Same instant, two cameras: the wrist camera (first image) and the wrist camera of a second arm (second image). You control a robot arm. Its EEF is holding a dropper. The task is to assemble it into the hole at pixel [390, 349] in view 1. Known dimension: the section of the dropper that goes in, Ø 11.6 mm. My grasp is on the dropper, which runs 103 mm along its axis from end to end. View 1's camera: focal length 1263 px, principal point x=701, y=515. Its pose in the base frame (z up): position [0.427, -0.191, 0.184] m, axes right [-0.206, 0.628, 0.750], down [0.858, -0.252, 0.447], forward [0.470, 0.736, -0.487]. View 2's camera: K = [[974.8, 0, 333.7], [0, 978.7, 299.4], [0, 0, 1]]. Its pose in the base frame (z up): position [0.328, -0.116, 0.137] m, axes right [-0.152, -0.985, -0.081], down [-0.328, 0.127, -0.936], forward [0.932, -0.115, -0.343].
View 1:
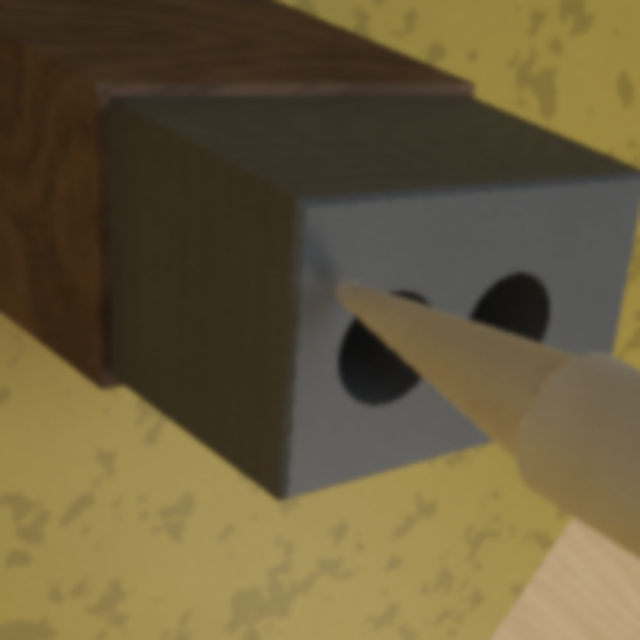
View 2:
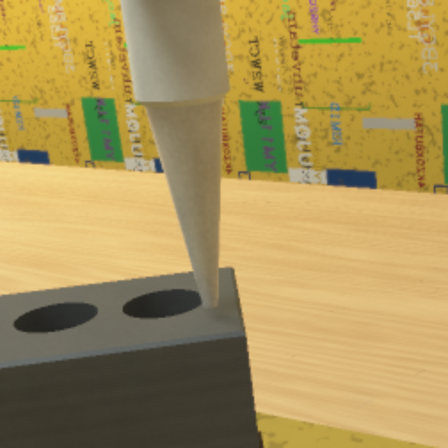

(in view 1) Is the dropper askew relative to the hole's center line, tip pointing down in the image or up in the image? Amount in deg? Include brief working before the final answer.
Tip at x=345, y=290
30 mm back along its center line: x=550, y=410
If it were straight, that would be at x=550, y=410
The difference has a component of 0.0 px up in the image
At about 11.14 px/mm, that's 0.0 / 11.14 = 0.0 mm
Its back end leans asin(0.0 / 30) = 0° that way
So: 0°

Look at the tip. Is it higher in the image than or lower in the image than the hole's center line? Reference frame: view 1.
higher

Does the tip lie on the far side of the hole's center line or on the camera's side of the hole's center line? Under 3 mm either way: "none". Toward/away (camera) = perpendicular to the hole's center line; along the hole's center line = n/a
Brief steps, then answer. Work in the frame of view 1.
View 1: tip at x=345, y=290, hole at x=390, y=349
View 2: tip at x=210, y=305, hole at x=163, y=303
Let g be the gap along the axis, d the offset away from view 1's camera, and s the offset downward in view 1
s ≈ -2.9 mm
In view 1 it looks -6.7 mm out along the axis: 0.71 g + 0.7 d + 0.01 s = -6.7
In view 2 it looks 7.2 mm across the axis (right is positive): -0.81 d + 0.59 s = 7.2
Solving: g = 1.5 mm, d = -11.0 mm
So: camera's side
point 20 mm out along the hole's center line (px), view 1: x=514, y=424
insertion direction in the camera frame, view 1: [-0.75, -0.45, 0.49]
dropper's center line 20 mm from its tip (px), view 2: x=194, y=181
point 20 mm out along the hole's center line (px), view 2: x=145, y=185
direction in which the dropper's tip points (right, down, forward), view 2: [0.08, 0.94, 0.34]
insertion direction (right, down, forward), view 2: [0.08, 0.94, 0.34]
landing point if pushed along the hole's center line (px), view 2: x=212, y=314
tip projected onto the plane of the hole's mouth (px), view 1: x=335, y=285
